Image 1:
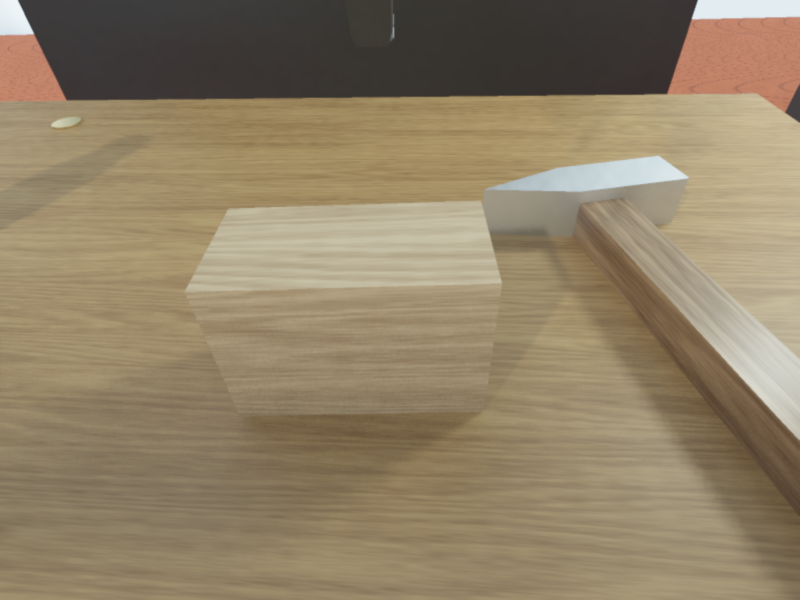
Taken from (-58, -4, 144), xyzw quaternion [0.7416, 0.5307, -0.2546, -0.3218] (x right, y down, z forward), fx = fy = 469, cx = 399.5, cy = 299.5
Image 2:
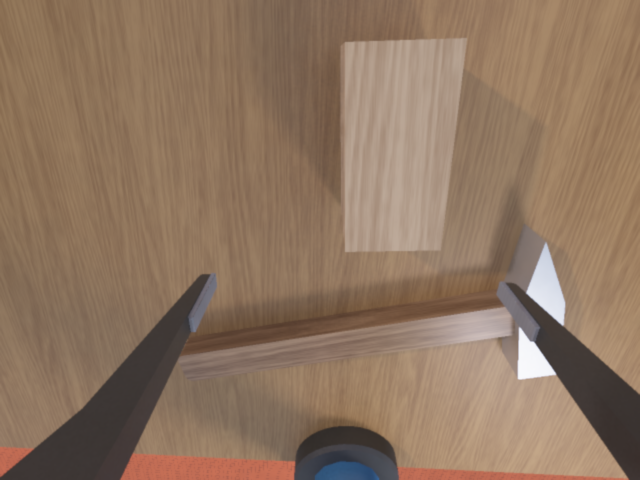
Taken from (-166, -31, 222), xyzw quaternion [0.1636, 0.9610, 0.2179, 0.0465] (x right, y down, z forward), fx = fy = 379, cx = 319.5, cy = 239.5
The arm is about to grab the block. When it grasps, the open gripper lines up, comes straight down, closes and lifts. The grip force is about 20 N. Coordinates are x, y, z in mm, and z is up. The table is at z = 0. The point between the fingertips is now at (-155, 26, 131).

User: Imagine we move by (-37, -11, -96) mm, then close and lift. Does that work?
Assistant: Yes
